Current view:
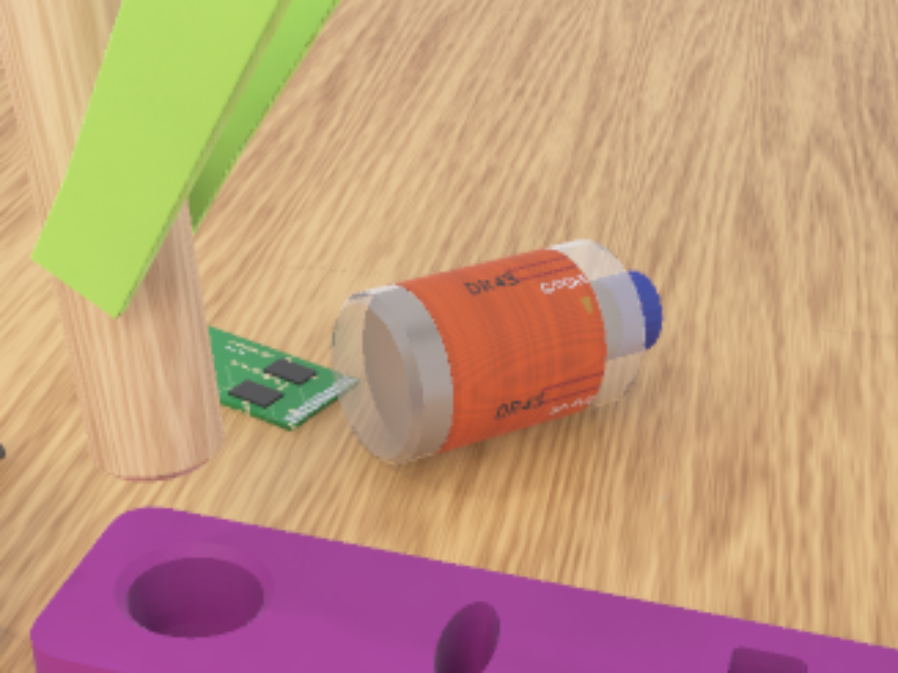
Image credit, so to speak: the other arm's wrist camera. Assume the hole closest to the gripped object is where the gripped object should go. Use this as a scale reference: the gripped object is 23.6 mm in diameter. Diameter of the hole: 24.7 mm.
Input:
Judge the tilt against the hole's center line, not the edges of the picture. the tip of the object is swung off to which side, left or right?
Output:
right
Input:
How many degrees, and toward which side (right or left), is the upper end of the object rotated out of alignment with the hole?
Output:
6° to the left
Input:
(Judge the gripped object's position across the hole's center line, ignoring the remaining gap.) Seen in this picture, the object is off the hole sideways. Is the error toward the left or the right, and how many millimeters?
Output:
Toward the left, 4.5 mm
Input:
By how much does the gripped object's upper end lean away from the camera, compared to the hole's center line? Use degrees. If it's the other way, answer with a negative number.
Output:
5
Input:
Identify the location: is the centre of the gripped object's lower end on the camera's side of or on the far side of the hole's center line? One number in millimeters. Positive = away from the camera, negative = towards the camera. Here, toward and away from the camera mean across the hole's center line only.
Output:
11.4
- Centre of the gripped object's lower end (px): (159, 455)
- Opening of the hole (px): (194, 588)
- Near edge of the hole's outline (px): (198, 630)
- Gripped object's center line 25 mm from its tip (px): (133, 318)
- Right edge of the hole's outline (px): (263, 584)
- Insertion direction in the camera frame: [-0.02, 0.75, 0.66]
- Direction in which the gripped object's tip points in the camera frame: [0.09, 0.80, 0.59]
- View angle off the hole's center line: 54 degrees
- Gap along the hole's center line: 20.8 mm
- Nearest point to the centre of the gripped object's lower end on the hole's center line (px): (188, 489)
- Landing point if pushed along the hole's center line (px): (167, 552)
